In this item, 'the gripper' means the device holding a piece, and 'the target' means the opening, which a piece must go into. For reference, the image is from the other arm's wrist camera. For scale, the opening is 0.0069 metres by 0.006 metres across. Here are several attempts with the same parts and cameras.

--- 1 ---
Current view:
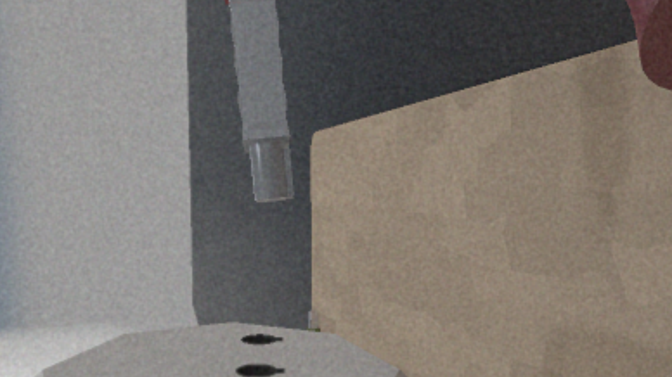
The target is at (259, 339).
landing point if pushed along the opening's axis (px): (272, 335)

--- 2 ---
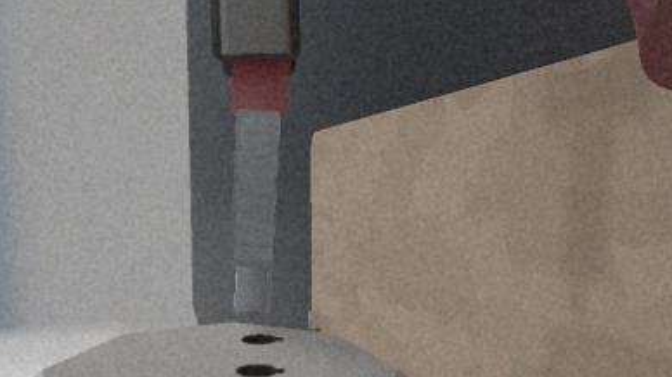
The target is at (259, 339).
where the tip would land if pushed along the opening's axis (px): (250, 328)

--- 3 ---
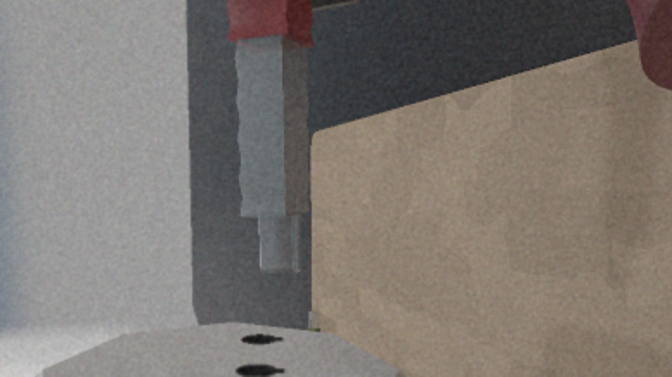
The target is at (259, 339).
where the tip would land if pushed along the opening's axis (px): (277, 344)

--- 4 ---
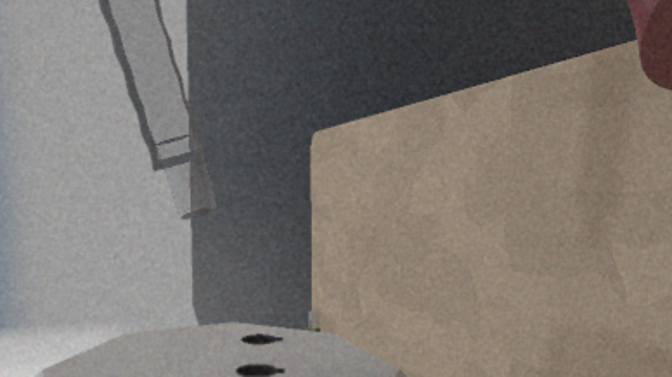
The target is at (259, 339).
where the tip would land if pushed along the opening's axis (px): (199, 339)

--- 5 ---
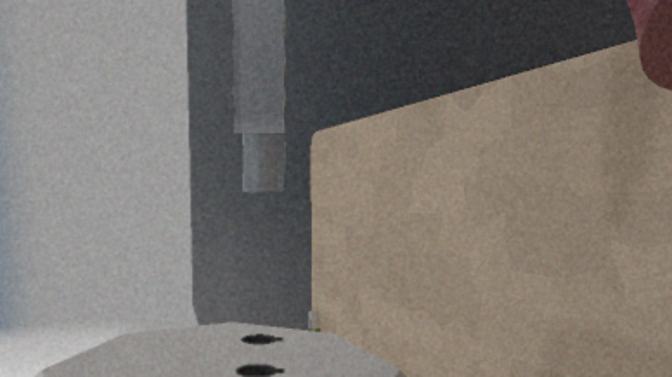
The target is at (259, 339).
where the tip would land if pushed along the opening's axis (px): (261, 341)
